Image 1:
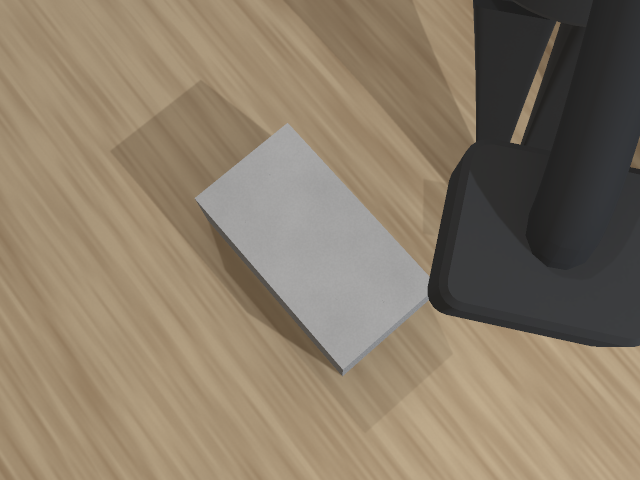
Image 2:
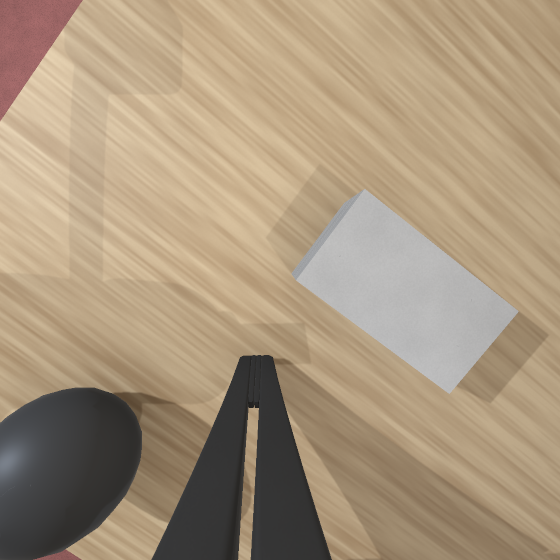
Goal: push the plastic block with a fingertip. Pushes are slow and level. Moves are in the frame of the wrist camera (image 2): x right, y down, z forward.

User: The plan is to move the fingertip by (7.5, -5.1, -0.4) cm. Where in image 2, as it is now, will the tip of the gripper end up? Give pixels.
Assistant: (401, 261)

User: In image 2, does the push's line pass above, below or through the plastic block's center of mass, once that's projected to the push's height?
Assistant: Above it

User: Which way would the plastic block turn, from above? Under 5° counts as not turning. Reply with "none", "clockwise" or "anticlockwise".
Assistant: clockwise
